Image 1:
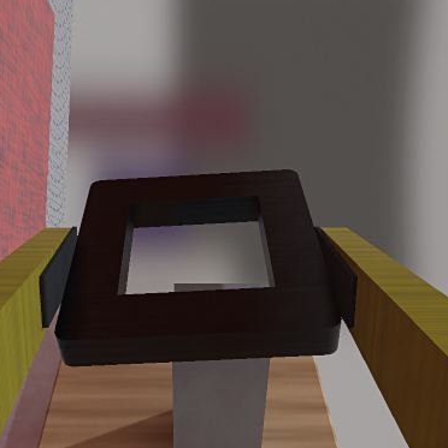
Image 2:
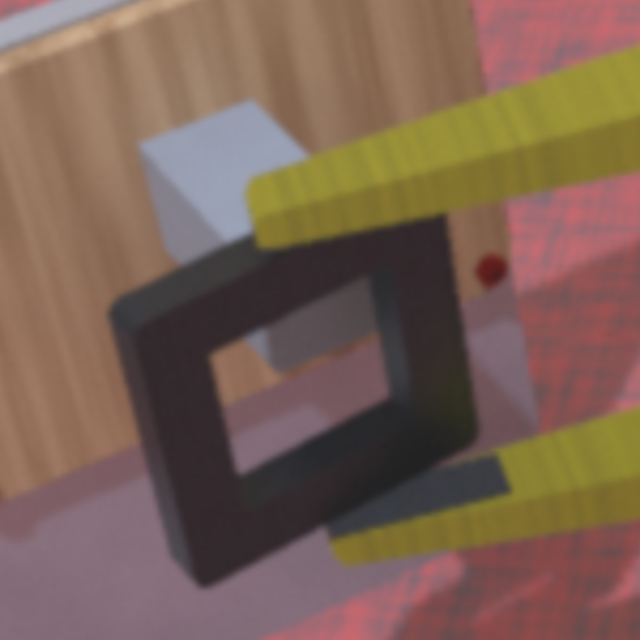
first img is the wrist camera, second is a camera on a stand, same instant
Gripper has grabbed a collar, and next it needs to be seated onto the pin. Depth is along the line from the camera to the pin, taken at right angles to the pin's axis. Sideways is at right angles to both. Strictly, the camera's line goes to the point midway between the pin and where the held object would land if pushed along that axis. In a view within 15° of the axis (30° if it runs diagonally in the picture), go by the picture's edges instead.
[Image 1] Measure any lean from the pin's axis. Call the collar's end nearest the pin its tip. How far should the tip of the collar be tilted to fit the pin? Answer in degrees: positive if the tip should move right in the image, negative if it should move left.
-4°
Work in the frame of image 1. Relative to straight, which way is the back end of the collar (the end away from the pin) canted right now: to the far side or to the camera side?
Camera side
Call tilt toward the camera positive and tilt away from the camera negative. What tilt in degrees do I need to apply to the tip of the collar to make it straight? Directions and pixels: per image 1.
+6°
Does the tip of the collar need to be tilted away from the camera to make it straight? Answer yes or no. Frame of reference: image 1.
no
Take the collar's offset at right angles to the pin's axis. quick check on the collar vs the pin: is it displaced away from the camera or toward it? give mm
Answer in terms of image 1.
away from the camera, 9.3 mm
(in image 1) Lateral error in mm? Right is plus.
-5.3 mm
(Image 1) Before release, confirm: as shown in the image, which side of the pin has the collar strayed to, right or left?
Left
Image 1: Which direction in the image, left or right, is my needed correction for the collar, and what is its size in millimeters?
Right, 5.3 mm
